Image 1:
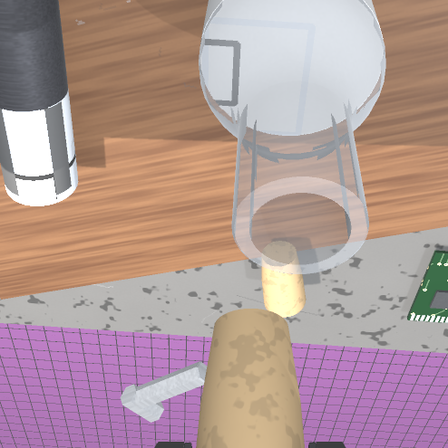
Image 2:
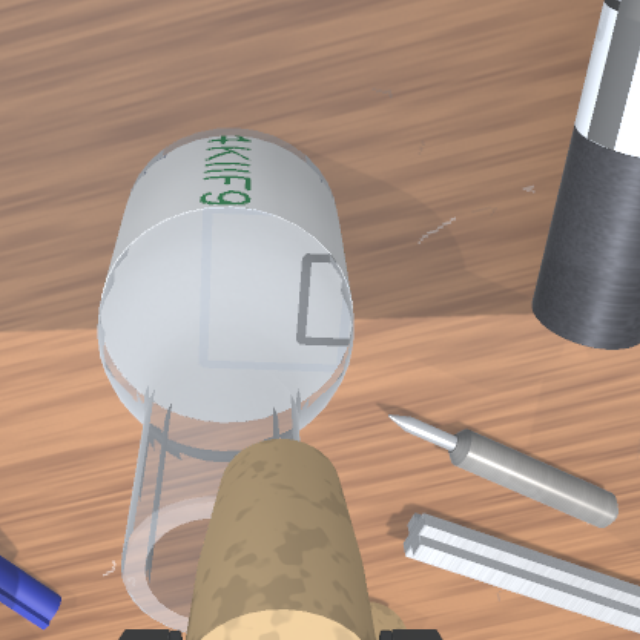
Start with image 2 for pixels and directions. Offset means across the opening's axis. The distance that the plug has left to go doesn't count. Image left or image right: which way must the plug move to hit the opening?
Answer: Image left

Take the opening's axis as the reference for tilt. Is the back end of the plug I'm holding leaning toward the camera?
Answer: Yes.

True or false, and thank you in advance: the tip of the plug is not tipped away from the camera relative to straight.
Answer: False

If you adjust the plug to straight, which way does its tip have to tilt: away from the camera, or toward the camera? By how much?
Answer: Toward the camera, 6 degrees

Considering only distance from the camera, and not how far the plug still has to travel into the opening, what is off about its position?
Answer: It is too close to the camera

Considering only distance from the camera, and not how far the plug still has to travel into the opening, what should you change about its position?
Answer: Move it farther from the camera

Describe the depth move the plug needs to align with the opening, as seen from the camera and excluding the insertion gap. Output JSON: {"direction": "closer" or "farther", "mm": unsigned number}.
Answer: {"direction": "farther", "mm": 17}
